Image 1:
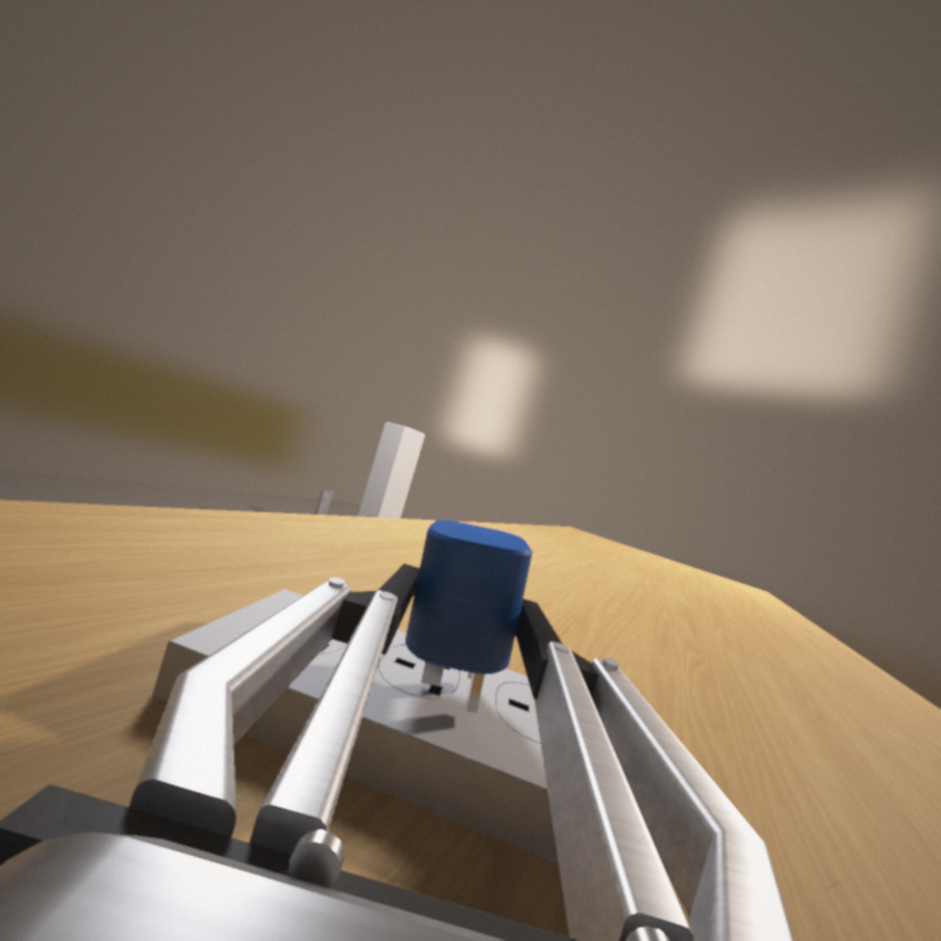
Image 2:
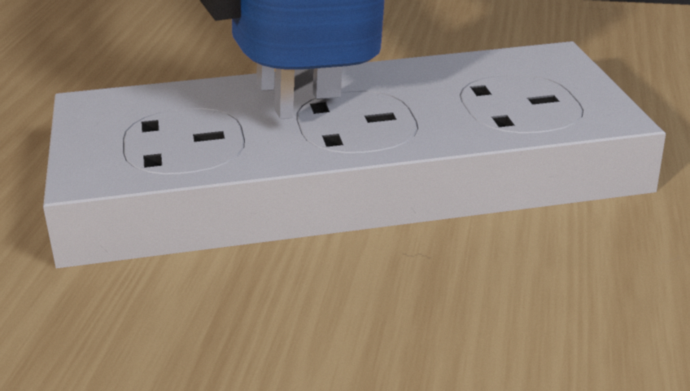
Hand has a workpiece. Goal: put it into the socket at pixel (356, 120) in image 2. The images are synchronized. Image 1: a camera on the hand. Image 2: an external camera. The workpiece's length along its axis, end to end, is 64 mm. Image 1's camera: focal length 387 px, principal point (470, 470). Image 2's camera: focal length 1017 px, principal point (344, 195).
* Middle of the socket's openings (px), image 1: (420, 668)
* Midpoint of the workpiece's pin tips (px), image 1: (448, 686)
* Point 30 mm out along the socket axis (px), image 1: (439, 604)
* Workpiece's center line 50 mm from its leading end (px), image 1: (473, 567)
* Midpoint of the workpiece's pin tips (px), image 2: (303, 98)
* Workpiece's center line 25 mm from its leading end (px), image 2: (306, 21)
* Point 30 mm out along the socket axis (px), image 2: (354, 28)
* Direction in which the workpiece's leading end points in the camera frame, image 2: [-0.05, 0.88, 0.48]
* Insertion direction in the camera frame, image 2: [0.02, 0.85, 0.52]
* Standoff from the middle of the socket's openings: 3.5 mm
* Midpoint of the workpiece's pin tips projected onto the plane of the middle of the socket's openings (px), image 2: (304, 108)
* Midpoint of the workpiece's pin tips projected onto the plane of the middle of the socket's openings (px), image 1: (446, 694)
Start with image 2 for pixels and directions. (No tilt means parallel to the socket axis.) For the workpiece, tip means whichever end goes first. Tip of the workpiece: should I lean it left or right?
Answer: Right.
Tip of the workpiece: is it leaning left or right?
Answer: Left.
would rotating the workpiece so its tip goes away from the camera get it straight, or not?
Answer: yes
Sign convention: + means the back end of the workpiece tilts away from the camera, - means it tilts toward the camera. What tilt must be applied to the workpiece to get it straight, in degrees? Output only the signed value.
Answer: -3
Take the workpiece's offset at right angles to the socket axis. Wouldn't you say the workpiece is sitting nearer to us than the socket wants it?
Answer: No
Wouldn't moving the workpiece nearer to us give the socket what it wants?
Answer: Yes
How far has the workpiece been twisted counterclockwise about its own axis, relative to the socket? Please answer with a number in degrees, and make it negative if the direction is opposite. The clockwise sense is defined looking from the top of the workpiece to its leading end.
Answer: 7
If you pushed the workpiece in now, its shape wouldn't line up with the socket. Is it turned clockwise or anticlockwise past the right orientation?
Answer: It's turned anticlockwise past it.
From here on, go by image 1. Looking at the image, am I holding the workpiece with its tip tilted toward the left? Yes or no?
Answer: No
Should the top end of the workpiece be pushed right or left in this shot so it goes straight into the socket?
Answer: Right.
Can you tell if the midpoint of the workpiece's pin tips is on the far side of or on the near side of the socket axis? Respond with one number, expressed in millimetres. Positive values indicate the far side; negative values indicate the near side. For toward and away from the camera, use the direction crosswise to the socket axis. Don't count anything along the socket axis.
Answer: -12.6
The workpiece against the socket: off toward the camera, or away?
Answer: toward the camera
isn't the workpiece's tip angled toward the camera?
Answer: no
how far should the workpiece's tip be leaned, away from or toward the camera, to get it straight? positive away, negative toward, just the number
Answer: -2°
